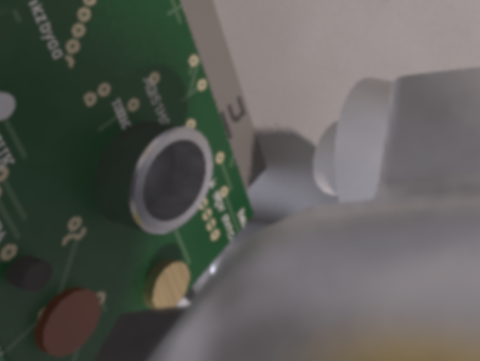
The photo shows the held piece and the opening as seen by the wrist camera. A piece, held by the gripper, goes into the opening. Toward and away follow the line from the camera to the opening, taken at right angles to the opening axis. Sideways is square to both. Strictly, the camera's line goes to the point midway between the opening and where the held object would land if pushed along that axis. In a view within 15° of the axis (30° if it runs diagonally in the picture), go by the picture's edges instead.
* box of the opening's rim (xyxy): [143, 139, 206, 221]
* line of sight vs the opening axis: 46°
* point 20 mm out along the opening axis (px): (292, 205)
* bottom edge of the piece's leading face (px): (325, 190)
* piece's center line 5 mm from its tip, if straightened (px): (368, 160)
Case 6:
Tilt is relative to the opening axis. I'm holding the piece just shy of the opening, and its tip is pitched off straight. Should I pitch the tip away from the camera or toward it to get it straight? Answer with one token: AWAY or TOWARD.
TOWARD
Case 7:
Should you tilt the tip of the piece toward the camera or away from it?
toward
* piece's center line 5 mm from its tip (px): (366, 162)
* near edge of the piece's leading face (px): (315, 149)
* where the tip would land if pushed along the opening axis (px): (206, 132)
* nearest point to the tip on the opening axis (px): (310, 208)
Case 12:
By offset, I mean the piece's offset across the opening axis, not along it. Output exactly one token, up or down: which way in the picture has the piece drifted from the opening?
up
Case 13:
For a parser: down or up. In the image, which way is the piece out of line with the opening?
up
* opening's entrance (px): (176, 179)
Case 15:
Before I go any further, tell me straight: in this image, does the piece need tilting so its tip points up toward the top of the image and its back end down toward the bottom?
No
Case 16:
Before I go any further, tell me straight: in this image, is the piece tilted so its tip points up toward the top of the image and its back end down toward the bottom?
Yes
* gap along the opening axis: 22.8 mm
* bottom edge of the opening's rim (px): (163, 221)
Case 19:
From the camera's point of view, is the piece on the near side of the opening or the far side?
The far side.
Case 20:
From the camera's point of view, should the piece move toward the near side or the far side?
Toward the near side.
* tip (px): (335, 154)
